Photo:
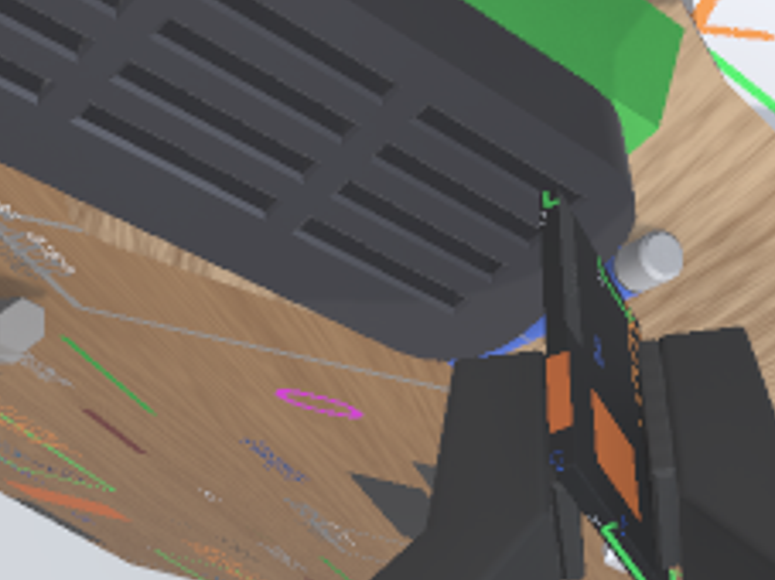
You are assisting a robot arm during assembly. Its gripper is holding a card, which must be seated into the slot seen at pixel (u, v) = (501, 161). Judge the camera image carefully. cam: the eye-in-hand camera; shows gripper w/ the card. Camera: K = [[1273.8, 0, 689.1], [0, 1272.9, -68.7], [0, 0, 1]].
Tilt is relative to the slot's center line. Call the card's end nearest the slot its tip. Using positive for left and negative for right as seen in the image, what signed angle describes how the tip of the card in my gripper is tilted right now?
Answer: -2.1°
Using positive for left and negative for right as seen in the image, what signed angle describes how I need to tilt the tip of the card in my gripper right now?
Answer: 2.1°
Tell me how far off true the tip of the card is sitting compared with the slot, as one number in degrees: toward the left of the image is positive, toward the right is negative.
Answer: -2.1°
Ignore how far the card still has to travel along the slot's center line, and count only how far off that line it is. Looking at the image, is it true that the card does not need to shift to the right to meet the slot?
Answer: Yes
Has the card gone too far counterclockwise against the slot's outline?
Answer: No
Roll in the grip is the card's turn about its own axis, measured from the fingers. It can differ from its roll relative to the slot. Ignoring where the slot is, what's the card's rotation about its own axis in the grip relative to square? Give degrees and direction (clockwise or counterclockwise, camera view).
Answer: 18.4° counterclockwise
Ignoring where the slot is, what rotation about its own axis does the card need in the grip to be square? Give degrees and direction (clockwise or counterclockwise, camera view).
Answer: 18.4° clockwise
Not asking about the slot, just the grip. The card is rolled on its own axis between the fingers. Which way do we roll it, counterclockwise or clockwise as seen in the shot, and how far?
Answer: Clockwise, 18.4°
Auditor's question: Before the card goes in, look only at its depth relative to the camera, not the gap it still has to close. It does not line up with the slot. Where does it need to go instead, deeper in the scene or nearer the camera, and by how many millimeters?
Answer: Deeper in the scene, 2.9 mm
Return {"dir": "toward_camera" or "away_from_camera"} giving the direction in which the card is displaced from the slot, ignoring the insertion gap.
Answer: {"dir": "toward_camera"}
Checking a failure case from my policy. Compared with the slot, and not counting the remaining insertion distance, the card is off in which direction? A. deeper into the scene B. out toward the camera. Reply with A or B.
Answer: B
